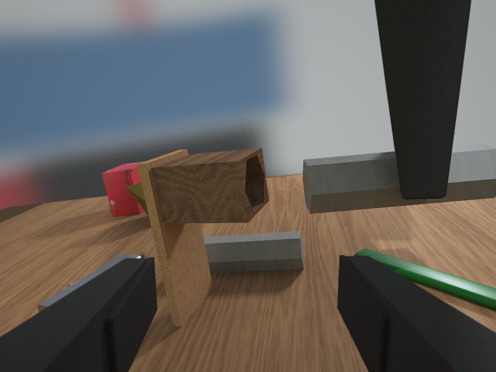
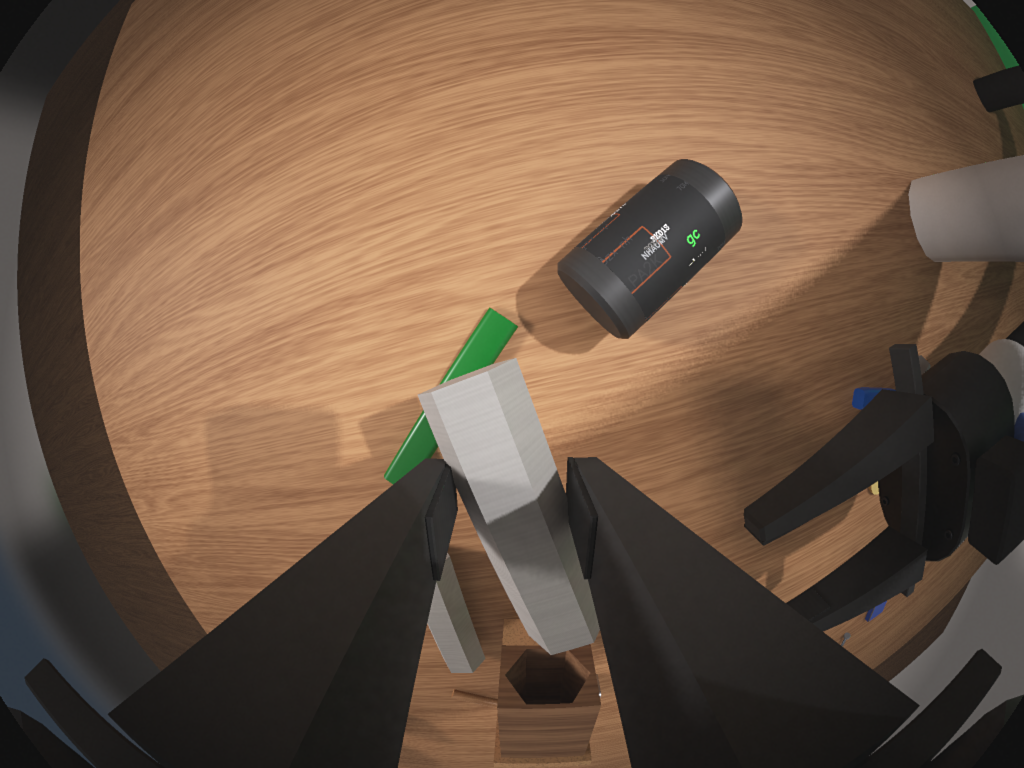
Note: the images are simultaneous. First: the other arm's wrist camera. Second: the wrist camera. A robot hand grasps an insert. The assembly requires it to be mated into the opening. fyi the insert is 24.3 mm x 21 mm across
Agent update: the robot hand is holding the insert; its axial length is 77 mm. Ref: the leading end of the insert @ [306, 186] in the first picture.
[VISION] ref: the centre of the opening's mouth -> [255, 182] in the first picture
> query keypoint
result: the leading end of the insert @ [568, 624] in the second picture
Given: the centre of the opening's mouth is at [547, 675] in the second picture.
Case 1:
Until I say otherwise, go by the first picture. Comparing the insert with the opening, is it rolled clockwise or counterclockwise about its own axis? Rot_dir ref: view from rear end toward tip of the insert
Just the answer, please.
counterclockwise

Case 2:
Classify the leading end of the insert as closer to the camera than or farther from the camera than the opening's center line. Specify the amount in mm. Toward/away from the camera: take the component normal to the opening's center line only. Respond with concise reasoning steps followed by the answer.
The first picture: tip at [306, 186], opening at [255, 182]
The second picture: tip at [568, 624], opening at [547, 675]
Let g be the gap along the axis, d the offset away from the first picture's camera, and s the offset downward in the first picture
s ≈ 2.7 mm
In the first picture it looks 22.0 mm out along the axis: 0.94 g + 0.35 d = 22.0
In the second picture it looks 4.6 mm across the axis (right is positive): -0.99 d + 0.15 s = 4.6
Solving: g = 25.0 mm, d = -4.2 mm
So: 4.2 mm closer

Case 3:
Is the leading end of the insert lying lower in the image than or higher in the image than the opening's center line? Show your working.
Tip at [306, 186], opening at [255, 182]
Gap along the axis ≈ 25.1 mm
Pushed straight in, it lands at [252, 188]
Its miss has a component of 5.8 px down in the image
Scale that way ≈ 2.15 px/mm
Offset = 5.8 / 2.15 = 2.7 mm
So: lower

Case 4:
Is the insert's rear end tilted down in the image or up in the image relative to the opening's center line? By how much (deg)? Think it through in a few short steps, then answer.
Tip at [306, 186]
50 mm back along its center line: [423, 175]
If it were straight, that would be at [437, 180]
The difference has a component of 4.8 px up in the image
At about 2.48 px/mm, that's 4.8 / 2.48 = 1.9 mm
Its rear end leans asin(1.9 / 50) = 2° that way, so its tip points down in the image
So: 2° up

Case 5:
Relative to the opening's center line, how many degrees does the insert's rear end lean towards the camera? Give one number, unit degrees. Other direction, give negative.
-20
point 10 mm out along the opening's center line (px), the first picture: [275, 181]
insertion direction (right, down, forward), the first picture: [-0.93, 0.05, 0.37]
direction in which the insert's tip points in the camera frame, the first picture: [-1.00, 0.09, 0.03]
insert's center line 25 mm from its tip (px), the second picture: [541, 563]
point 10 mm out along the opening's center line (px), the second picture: [549, 658]
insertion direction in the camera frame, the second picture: [0.01, 0.98, 0.18]
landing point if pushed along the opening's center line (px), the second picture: [562, 671]

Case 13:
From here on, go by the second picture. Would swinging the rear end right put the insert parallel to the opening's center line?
yes

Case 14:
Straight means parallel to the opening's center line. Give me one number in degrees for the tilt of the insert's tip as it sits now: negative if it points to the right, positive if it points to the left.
-20°
